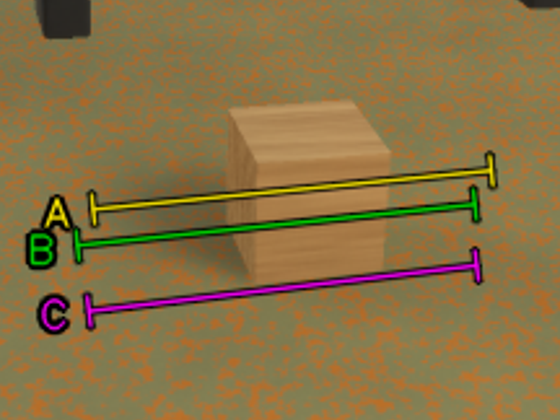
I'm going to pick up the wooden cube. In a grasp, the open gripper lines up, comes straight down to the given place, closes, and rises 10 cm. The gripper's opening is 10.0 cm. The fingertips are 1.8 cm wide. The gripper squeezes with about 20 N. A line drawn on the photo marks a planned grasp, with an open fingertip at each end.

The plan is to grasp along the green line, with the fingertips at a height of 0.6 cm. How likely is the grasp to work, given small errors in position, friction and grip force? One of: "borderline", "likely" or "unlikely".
likely
